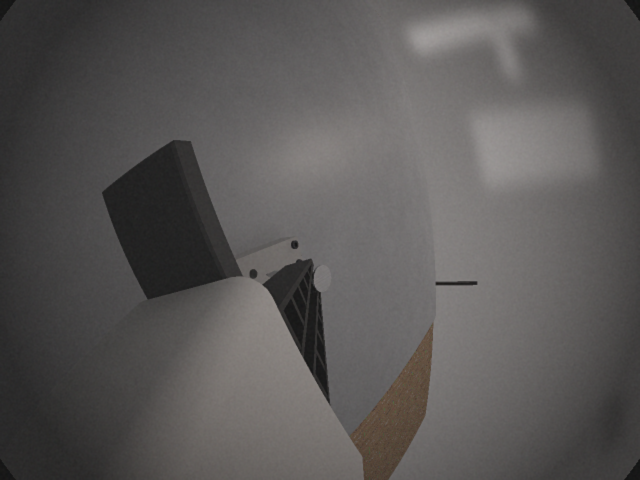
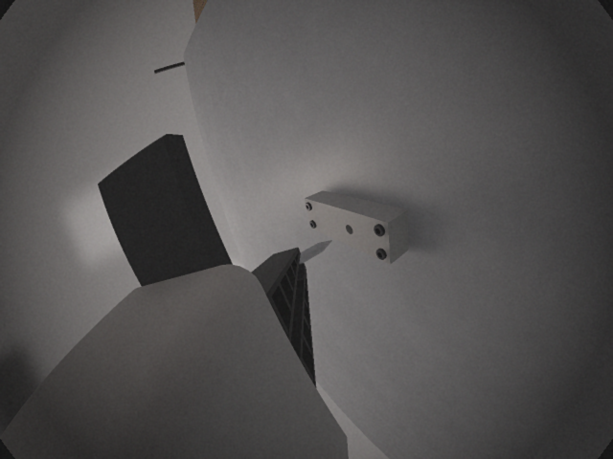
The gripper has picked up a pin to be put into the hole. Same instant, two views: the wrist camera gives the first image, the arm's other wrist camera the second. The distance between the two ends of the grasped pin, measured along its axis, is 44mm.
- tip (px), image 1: [266, 274]
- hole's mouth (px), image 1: [253, 273]
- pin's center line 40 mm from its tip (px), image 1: [316, 278]
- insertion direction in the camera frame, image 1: [-0.78, 0.07, 0.62]
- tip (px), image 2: [331, 240]
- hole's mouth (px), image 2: [349, 229]
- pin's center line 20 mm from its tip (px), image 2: [304, 256]
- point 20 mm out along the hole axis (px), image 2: [324, 243]
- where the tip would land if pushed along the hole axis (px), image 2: [350, 230]
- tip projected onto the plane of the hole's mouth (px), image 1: [252, 273]
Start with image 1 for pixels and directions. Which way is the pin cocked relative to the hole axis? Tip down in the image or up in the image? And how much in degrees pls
up, 1°
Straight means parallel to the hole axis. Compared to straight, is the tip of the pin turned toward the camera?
No
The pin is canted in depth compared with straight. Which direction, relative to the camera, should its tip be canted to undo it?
Toward the camera
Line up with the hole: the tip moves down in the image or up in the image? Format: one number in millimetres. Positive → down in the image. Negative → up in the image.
0.1
